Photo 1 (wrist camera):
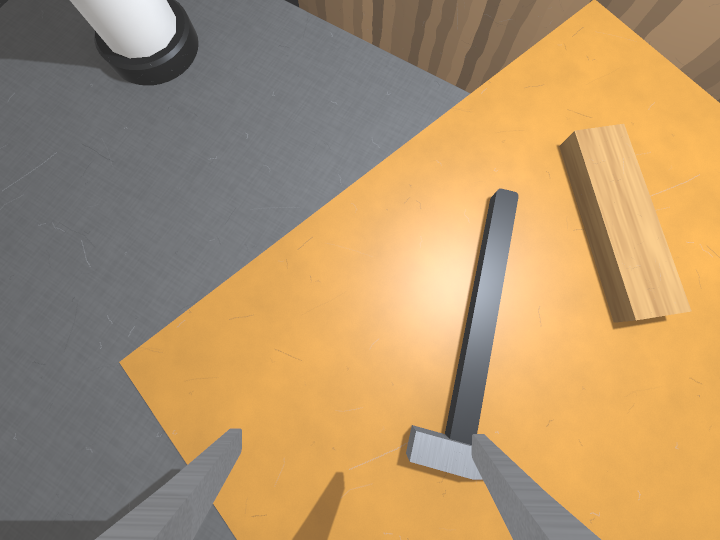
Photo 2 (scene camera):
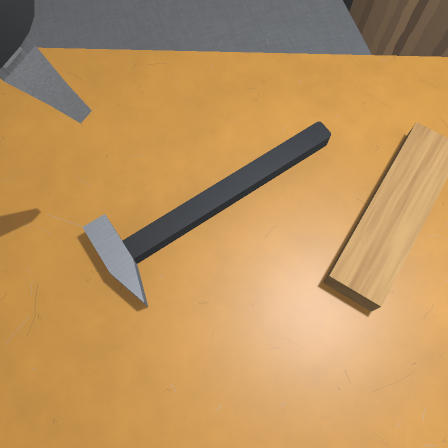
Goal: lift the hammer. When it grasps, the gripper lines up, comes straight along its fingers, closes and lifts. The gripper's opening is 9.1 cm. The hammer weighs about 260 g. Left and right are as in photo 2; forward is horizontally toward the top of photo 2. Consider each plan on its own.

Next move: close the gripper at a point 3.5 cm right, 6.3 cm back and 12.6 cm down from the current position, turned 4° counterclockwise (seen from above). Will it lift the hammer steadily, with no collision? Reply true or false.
false

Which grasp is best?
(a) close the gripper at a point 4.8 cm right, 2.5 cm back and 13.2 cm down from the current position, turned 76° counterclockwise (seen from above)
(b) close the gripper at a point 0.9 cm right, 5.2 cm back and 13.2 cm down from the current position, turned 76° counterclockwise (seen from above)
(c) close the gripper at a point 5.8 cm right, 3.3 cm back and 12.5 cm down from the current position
(b)

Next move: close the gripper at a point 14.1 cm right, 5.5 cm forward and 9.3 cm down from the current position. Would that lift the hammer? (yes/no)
no

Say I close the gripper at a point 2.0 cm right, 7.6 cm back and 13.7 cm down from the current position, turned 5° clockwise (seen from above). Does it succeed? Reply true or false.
false

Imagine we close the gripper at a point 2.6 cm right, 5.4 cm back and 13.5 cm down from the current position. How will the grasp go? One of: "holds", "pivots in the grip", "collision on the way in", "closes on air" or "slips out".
holds

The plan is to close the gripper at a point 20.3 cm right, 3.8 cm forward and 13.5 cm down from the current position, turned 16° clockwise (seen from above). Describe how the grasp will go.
It swings in the fingers, since they grip too far from its center of mass.

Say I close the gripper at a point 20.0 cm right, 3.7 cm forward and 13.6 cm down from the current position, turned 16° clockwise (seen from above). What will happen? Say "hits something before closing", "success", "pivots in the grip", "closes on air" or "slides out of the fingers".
pivots in the grip

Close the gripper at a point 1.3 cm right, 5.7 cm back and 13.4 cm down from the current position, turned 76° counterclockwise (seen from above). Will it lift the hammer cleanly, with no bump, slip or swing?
Yes

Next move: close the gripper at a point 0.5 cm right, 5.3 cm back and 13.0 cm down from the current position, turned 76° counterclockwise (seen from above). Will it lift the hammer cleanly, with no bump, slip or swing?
Yes

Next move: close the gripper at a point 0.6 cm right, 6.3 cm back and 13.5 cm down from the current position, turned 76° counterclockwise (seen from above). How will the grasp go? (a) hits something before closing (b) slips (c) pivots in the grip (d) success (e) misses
d
